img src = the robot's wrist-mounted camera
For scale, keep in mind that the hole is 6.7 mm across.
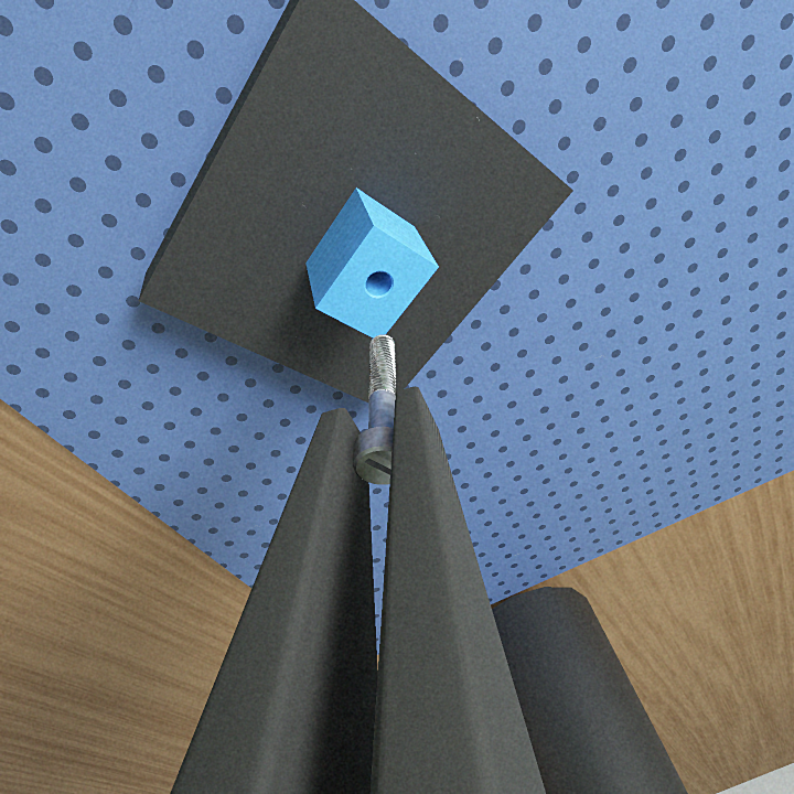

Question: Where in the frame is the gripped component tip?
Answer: (382, 343)

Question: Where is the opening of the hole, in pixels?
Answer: (379, 284)

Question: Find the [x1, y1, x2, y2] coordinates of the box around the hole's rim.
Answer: [365, 272, 392, 296]

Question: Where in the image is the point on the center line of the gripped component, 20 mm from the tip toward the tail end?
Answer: (382, 400)

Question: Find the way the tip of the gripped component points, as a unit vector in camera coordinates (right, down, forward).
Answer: [-0.01, -0.68, 0.73]

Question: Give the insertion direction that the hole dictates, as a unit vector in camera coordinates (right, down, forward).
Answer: [-0.20, -0.62, 0.76]

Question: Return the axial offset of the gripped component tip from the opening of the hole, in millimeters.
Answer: 12.3

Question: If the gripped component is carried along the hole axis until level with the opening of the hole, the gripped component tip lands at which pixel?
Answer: (373, 317)

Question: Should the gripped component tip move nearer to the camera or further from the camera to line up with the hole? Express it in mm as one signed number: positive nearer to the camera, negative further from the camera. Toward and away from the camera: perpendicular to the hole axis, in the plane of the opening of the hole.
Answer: 8.3

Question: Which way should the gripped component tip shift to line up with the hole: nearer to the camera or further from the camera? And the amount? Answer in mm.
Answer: 8.3 mm nearer
